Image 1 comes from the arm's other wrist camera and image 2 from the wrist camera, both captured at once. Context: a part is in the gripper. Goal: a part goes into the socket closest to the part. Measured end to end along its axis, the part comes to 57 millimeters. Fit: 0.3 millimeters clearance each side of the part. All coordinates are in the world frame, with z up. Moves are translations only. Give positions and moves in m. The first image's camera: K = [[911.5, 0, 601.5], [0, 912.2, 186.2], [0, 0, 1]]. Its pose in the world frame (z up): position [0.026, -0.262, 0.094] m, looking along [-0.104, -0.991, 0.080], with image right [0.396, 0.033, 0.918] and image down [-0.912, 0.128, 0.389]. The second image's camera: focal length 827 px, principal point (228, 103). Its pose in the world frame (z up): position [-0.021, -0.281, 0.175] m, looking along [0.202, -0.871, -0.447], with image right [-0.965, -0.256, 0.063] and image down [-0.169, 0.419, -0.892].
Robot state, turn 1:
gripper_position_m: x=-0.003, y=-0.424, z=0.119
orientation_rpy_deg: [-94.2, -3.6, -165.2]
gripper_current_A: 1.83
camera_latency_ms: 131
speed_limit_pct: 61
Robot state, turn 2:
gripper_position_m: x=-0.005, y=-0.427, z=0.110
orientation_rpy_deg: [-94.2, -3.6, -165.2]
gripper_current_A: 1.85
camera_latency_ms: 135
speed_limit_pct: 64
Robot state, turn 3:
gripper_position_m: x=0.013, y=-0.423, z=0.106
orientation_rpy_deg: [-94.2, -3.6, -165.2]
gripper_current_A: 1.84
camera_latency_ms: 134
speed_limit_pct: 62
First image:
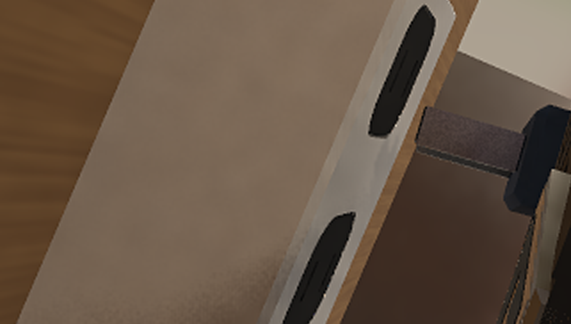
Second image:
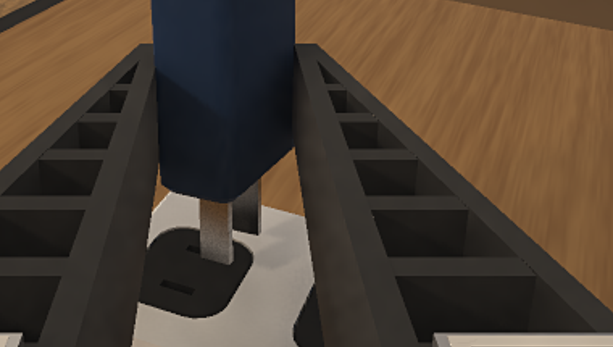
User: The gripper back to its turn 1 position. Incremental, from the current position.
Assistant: x=-0.016, y=-0.001, z=0.013

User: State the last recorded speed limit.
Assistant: 62%

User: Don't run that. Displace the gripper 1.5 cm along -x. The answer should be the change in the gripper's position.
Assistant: x=-0.015, y=0.000, z=0.000
